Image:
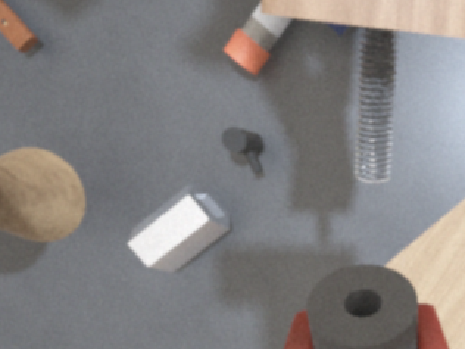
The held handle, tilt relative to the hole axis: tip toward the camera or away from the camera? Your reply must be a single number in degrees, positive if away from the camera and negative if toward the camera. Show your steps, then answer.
If it were straight, the held handle would be seen about 58° from end-on
It's seen about 71° from end-on
Its rear end leans 71 - 58 = 13° away from the camera, so its tip points toward the camera
Answer: -13
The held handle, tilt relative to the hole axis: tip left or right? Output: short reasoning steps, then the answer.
Tip at (372, 177)
20 mm back along its center line: (379, 44)
If it were straight, that would be at (366, 50)
The difference has a component of 14.3 px right
At about 7.15 px/mm, that's 14.3 / 7.15 = 2.0 mm
Its rear end leans asin(2.0 / 20) = 6° that way, so its tip points left
Answer: left
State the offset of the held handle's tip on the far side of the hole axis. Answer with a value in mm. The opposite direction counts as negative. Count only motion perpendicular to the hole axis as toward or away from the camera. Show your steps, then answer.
Tip at (372, 177), hole at (363, 301)
Gap along the axis ≈ 21.6 mm
Pushed straight in, it lands at (377, 270)
Its miss has a component of 29.7 px away from the camera
Scale that way ≈ 3.68 px/mm
Offset = 29.7 / 3.68 = 8.1 mm
Answer: 8.1
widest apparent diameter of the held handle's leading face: 35 px
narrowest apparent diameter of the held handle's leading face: 11 px
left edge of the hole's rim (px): (344, 303)
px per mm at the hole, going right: 5.4
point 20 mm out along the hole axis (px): (355, 214)
